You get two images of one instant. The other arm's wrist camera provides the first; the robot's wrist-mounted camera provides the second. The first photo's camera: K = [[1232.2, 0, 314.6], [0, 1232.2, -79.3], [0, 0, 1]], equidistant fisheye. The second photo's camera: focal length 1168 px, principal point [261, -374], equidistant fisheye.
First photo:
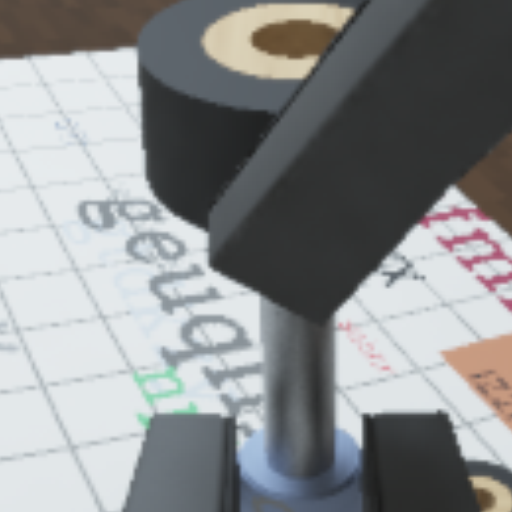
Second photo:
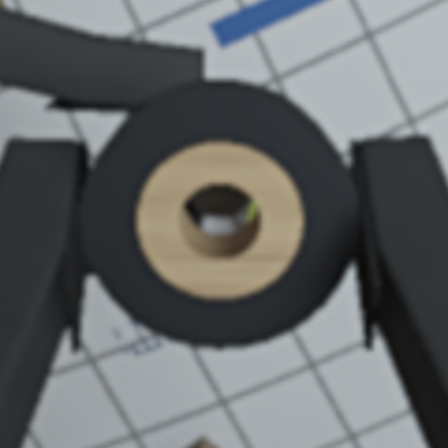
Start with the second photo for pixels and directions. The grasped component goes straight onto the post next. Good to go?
Yes. It's lined up and straight, so push it straight on.
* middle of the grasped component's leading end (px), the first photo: [297, 169]
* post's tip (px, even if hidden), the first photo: [297, 228]
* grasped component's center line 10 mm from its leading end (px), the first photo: [297, 84]
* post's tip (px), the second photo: [220, 188]
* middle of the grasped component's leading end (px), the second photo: [219, 198]
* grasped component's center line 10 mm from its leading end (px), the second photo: [219, 213]
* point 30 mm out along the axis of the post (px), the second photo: [222, 232]
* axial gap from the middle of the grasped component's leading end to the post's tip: 7.5 mm
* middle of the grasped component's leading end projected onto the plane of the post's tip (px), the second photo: [219, 189]
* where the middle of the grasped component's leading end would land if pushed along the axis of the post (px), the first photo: [298, 228]

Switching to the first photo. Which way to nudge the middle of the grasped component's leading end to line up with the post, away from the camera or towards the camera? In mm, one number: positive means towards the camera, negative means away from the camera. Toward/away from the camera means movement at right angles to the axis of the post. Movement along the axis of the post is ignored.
-0.1

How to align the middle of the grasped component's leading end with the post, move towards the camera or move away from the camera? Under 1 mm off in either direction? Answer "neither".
neither
